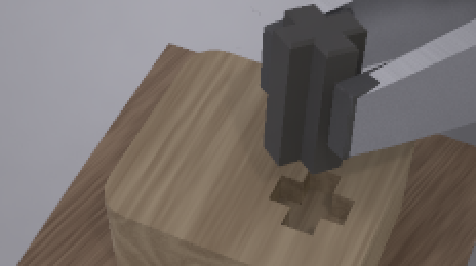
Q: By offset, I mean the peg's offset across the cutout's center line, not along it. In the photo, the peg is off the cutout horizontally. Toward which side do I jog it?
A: The right side

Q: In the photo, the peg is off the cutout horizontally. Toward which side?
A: The left side

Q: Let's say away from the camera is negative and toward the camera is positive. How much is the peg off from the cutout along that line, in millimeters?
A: -7.1 mm

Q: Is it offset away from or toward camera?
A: Away

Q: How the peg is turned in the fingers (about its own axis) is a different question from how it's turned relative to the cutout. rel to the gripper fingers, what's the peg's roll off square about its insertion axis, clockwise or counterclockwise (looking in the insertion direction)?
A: clockwise

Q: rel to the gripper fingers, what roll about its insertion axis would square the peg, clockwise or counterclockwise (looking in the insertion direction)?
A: counterclockwise

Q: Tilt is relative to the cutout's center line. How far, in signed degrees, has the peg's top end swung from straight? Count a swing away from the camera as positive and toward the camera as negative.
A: +11°

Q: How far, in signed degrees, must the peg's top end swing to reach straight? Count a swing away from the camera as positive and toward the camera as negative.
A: -11°
